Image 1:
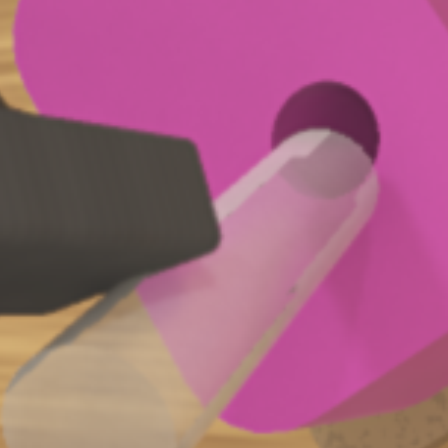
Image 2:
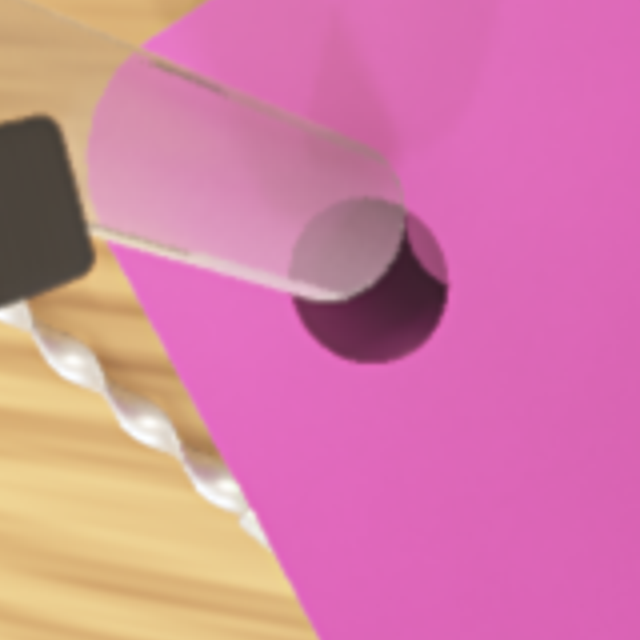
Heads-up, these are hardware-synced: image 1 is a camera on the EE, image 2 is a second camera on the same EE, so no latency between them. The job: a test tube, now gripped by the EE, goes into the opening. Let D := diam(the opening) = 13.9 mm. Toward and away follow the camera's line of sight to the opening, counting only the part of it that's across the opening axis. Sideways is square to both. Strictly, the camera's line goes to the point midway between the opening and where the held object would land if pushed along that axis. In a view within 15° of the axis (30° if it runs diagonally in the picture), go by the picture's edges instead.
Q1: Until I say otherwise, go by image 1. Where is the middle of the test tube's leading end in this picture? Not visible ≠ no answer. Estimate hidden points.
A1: (323, 183)
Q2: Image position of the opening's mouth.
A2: (324, 140)
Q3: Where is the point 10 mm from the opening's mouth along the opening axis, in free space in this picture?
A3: (285, 131)
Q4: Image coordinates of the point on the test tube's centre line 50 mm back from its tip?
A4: (186, 328)
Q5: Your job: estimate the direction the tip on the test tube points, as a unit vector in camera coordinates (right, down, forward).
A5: [0.34, -0.35, 0.87]
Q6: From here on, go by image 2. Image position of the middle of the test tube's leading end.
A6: (338, 221)
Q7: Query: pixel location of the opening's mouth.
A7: (367, 281)
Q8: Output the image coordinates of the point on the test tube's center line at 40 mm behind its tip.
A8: (35, 112)
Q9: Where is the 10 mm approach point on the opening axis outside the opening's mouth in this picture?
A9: (326, 304)
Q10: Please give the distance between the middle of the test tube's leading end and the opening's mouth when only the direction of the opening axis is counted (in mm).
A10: 3.4 mm
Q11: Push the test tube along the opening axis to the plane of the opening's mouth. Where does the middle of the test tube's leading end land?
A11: (352, 215)
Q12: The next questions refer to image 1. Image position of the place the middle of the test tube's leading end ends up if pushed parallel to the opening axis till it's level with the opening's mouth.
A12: (336, 185)
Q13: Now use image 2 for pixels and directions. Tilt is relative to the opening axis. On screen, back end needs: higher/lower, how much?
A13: Lower, 21.0°
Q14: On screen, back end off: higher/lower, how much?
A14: Higher, 21.0°
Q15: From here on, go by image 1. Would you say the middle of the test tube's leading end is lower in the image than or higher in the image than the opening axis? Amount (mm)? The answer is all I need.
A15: lower, 4.9 mm
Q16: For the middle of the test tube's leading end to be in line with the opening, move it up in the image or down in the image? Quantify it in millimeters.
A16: up, 4.9 mm
